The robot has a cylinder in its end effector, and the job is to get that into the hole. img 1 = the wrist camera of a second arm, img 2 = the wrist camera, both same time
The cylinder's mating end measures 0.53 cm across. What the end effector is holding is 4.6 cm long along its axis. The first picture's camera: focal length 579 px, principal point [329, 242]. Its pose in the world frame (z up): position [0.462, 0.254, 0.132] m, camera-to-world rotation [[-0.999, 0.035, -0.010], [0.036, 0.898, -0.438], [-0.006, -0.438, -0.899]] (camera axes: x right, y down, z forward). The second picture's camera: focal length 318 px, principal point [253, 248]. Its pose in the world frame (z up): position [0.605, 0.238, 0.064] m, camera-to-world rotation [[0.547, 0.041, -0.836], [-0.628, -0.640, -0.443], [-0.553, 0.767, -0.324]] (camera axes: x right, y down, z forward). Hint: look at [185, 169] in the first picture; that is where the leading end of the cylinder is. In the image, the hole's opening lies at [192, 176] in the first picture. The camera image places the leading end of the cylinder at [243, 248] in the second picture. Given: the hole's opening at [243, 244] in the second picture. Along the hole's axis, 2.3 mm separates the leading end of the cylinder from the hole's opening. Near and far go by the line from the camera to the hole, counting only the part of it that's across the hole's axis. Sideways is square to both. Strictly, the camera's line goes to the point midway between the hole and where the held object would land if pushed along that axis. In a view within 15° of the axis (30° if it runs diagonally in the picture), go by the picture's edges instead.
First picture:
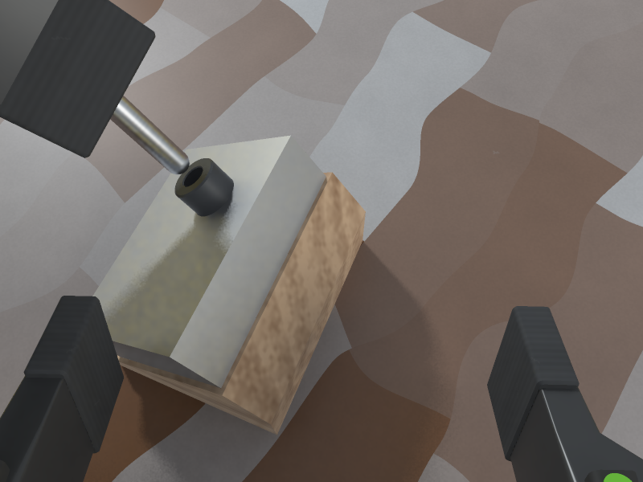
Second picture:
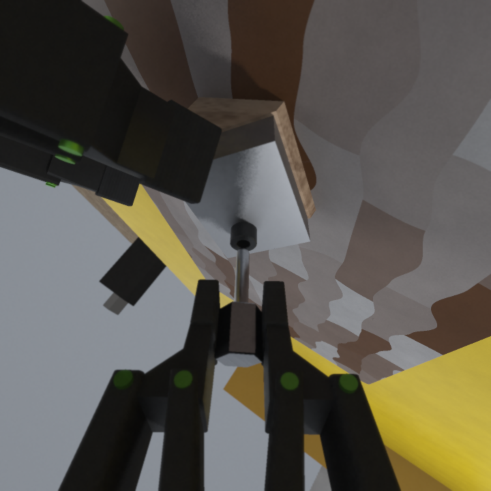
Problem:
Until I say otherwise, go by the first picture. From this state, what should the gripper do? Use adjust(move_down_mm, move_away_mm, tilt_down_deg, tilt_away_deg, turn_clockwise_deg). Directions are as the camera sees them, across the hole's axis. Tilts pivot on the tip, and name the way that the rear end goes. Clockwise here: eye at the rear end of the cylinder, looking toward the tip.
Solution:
adjust(0.0, 0.0, 0, 0, 0)
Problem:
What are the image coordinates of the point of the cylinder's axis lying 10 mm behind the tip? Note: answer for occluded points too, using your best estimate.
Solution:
[152, 139]
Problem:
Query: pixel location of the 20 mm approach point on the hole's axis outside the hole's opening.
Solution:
[124, 114]
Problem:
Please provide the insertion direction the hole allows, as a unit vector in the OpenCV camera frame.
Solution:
[0.54, 0.56, 0.63]
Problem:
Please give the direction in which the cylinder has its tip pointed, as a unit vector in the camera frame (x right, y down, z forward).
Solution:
[0.54, 0.56, 0.63]
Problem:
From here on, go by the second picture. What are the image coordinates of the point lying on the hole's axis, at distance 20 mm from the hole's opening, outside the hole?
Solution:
[241, 286]
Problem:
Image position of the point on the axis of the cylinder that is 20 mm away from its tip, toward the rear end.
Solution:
[241, 291]
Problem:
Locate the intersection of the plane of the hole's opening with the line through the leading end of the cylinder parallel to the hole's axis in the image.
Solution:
[243, 244]
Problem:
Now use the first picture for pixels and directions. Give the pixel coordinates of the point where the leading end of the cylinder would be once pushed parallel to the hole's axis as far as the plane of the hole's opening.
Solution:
[192, 176]
